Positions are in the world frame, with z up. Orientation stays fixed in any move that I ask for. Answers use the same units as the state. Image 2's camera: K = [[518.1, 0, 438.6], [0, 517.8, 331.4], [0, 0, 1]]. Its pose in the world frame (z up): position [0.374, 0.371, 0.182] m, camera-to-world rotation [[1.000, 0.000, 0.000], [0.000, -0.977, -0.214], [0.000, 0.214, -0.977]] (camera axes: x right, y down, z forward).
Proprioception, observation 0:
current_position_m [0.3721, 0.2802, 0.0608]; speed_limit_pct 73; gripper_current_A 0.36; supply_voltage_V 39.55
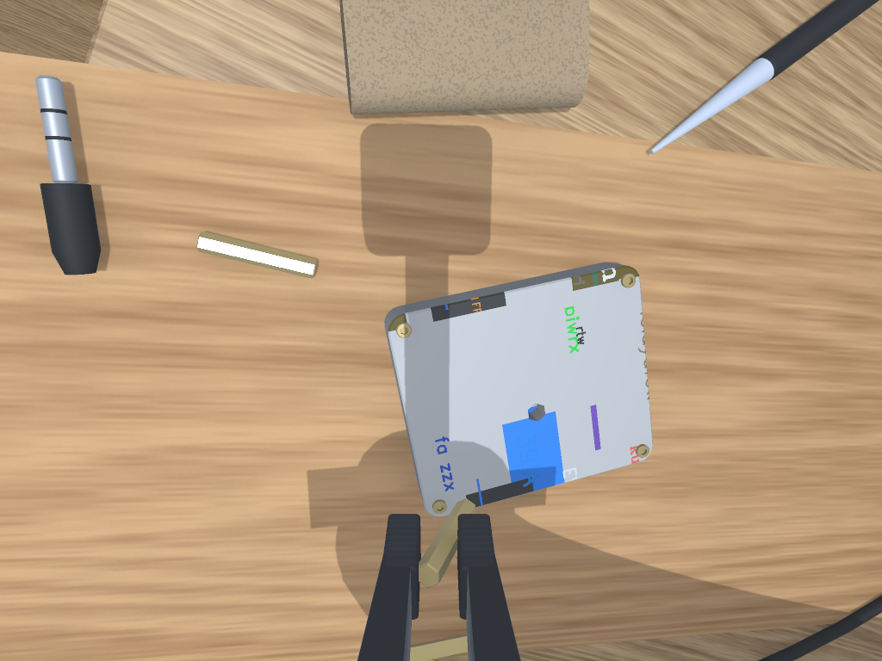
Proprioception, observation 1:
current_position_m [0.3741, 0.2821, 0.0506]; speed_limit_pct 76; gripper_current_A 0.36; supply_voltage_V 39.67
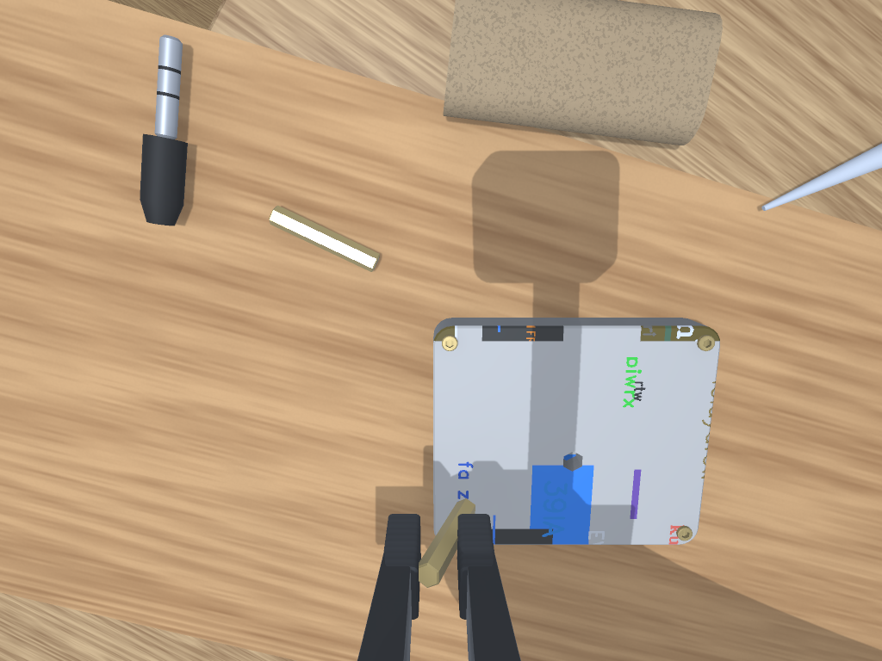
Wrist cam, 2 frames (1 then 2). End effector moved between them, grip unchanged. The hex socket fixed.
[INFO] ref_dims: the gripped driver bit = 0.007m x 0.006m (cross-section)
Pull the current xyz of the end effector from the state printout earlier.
[0.3741, 0.2821, 0.0506]
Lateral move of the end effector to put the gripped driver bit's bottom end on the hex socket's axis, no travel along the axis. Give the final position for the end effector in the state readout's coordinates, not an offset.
[0.4120, 0.2901, 0.0506]
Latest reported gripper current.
0.36 A
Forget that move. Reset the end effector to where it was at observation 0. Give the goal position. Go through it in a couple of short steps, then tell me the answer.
Now at [0.3741, 0.2821, 0.0506]
Move by [-0.0020, -0.0019, 0.0102]
x: 0.3741 - 0.0020 = 0.3721
y: 0.2821 - 0.0019 = 0.2802
z: 0.0506 + 0.0102 = 0.0608
Answer: [0.3721, 0.2802, 0.0608]
